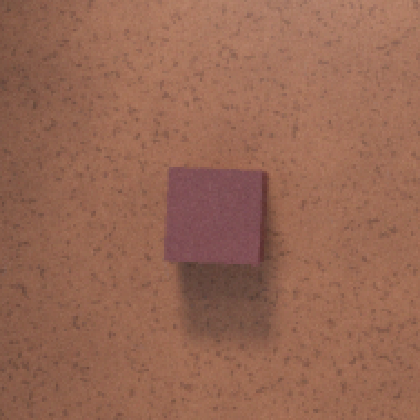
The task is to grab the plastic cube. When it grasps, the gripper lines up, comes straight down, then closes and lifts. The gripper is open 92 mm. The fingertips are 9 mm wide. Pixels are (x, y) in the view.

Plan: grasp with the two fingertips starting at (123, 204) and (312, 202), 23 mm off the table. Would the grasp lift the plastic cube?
Yes
